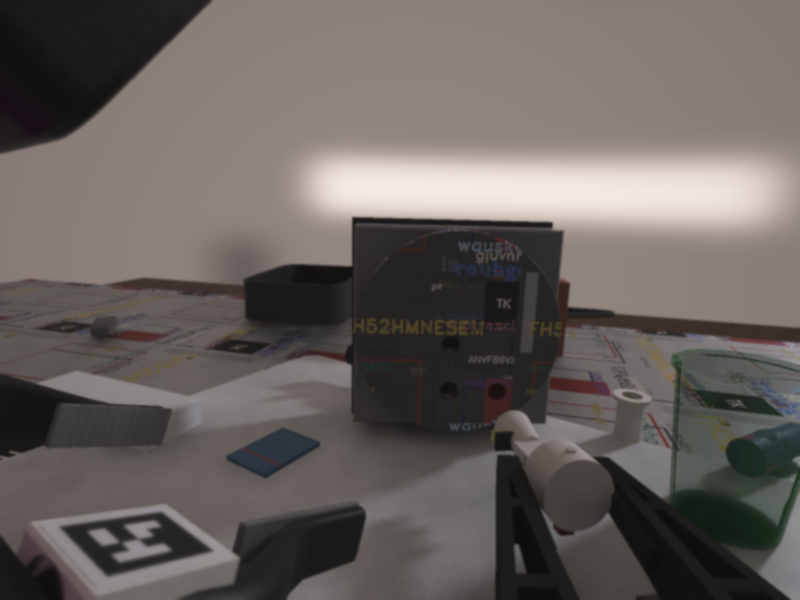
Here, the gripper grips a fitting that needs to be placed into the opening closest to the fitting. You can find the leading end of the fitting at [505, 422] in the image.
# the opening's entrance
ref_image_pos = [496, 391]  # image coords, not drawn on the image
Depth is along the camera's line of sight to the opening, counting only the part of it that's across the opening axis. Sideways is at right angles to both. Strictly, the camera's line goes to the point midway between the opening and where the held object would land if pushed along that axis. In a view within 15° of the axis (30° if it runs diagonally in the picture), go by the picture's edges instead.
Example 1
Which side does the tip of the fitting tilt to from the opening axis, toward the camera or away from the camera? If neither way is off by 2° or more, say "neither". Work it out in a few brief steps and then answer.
Tip at [505, 422]
50 mm back along its center line: [569, 485]
If it were straight, that would be at [547, 502]
The difference has a component of 3.4 px toward the camera
At about 3.1 px/mm, that's 3.4 / 3.1 = 1.1 mm
Its rear end leans asin(1.1 / 50) = 1° that way, so its tip points away from the camera
So: neither

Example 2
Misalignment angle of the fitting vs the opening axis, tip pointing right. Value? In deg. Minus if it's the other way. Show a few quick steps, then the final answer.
Tip at [505, 422]
50 mm back along its center line: [569, 485]
If it were straight, that would be at [547, 502]
The difference has a component of 27.1 px right
At about 3.53 px/mm, that's 27.1 / 3.53 = 7.7 mm
Its rear end leans asin(7.7 / 50) = 9° that way, so its tip points left
So: -9
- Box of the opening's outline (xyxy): [487, 383, 506, 400]
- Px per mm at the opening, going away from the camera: 2.1
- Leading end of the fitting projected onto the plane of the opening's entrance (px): [489, 392]
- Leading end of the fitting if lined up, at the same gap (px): [513, 420]
